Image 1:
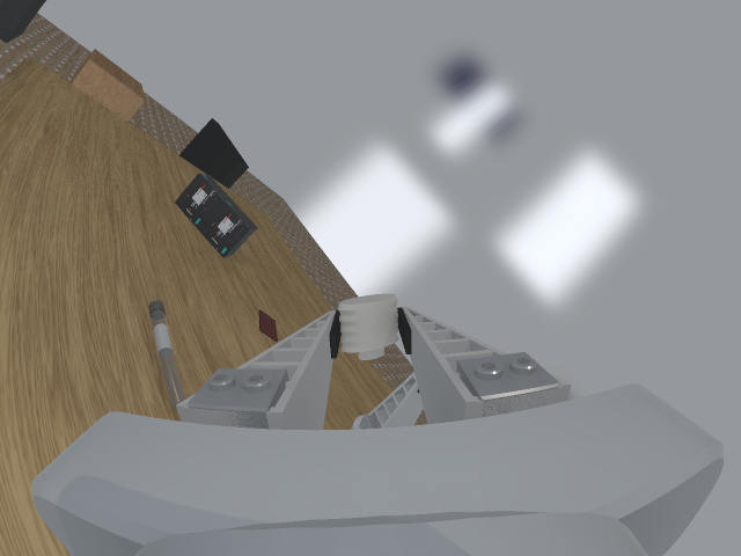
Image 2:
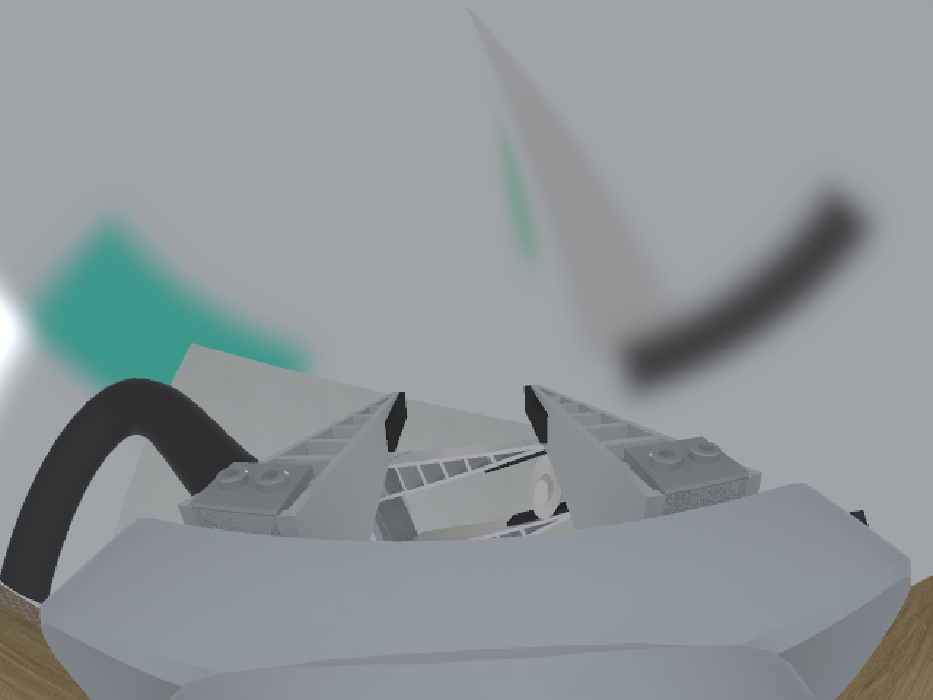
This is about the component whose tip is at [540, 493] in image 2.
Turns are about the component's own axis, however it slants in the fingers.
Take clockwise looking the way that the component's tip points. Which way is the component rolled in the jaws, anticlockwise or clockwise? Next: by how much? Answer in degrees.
Anticlockwise, 27°
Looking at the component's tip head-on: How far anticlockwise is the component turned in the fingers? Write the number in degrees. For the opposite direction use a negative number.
-27
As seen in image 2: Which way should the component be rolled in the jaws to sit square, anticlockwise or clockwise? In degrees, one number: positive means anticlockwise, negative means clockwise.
27
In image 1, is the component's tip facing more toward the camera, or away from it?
Away
